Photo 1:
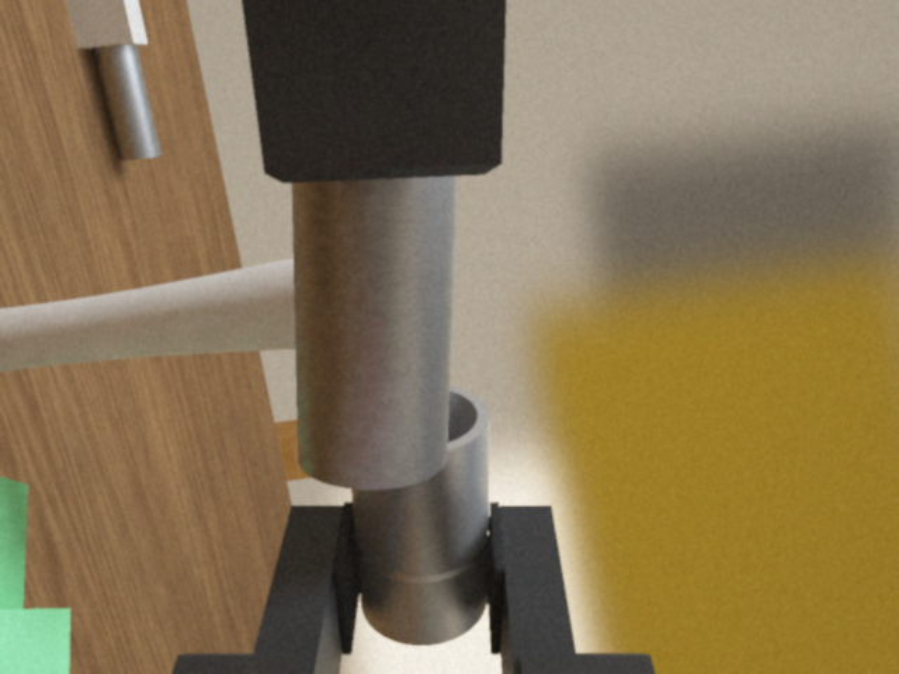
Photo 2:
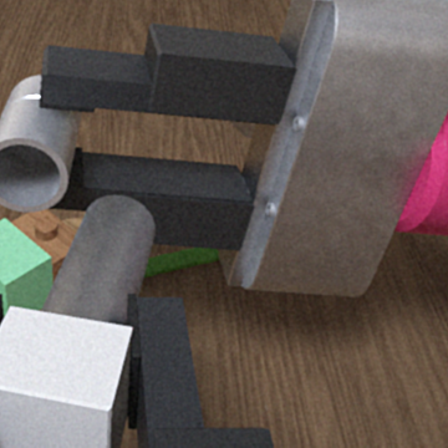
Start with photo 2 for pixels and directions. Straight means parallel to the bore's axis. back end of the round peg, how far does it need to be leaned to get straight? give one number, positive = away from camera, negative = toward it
+2°
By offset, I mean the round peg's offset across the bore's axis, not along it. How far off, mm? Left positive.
-30.1 mm
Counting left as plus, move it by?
30.1 mm
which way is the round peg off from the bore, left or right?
right
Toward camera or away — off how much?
3.3 mm away from the camera.
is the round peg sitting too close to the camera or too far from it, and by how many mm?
too far from the camera, 3.3 mm
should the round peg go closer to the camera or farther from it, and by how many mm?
closer to the camera, 3.3 mm
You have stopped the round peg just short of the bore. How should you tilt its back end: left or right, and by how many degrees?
Right, 9°
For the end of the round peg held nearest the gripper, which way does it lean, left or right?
left
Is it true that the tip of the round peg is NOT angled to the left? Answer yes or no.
yes
